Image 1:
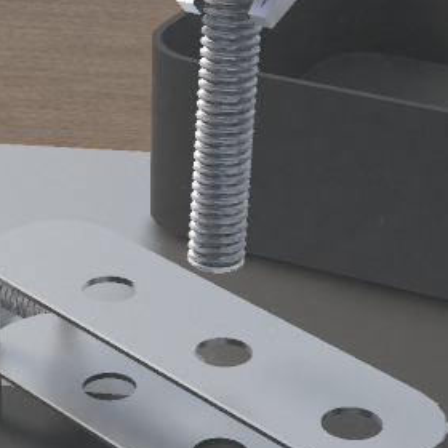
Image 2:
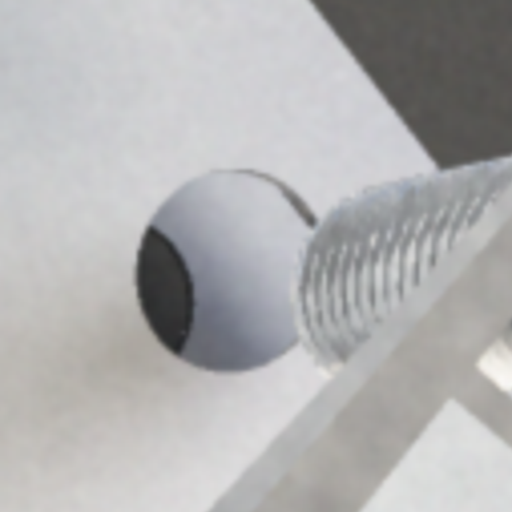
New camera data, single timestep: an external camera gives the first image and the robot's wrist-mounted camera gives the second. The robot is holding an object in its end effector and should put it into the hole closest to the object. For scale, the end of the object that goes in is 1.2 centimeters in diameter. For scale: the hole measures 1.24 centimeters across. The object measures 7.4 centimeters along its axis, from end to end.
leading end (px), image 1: x=215, y=261
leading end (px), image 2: x=387, y=289
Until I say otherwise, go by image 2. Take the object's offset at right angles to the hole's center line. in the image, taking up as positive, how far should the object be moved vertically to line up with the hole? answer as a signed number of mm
+3.4 mm
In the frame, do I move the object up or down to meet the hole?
up
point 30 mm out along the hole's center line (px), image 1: x=227, y=223
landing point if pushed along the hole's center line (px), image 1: x=213, y=345
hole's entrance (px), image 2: x=233, y=269
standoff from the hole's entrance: 19.7 mm
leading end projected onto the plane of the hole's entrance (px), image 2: x=263, y=319
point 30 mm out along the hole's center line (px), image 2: x=426, y=214
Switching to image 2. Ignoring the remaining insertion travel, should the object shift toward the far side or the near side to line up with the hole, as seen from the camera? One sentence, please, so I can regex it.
It should shift toward the near side.
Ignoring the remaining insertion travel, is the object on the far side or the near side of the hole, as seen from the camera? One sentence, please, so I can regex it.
It is on the far side.
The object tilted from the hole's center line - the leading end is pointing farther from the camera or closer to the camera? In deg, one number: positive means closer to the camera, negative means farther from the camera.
-3
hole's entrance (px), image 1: x=223, y=352
